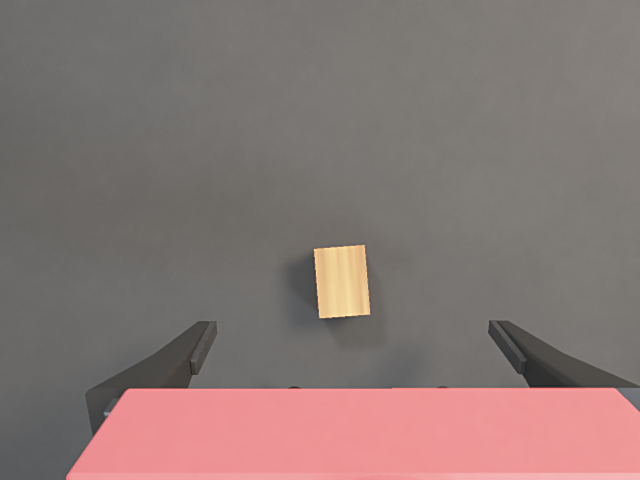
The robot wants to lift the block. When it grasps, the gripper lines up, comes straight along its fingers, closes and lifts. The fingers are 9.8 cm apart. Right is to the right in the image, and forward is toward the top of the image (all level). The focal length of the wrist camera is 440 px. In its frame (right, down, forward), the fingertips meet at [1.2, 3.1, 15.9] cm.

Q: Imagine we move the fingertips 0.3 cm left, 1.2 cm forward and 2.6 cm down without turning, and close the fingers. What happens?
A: It's held firmly, and lifts cleanly.

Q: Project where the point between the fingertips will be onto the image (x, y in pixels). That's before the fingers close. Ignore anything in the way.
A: [340, 288]

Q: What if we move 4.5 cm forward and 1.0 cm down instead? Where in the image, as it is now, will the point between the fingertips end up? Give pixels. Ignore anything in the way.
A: [350, 206]
